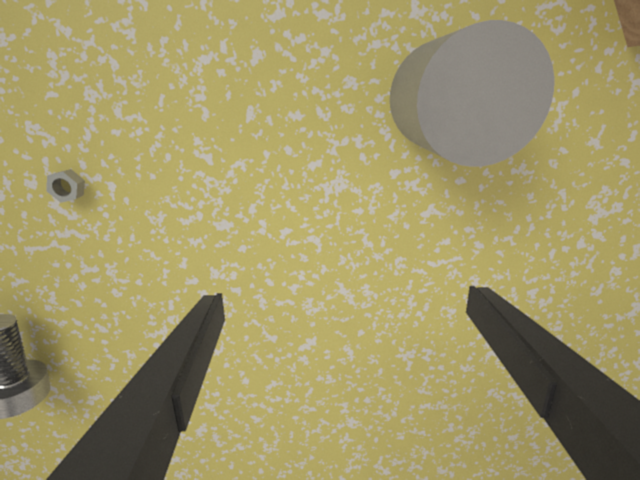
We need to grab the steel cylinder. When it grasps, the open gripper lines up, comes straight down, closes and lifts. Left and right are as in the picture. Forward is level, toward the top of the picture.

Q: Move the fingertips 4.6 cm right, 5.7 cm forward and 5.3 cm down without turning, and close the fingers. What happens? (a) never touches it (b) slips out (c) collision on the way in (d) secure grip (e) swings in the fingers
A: d

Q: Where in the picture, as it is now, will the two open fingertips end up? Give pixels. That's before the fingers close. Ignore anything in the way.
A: [363, 95] and [554, 92]

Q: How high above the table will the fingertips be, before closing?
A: 3.0 cm
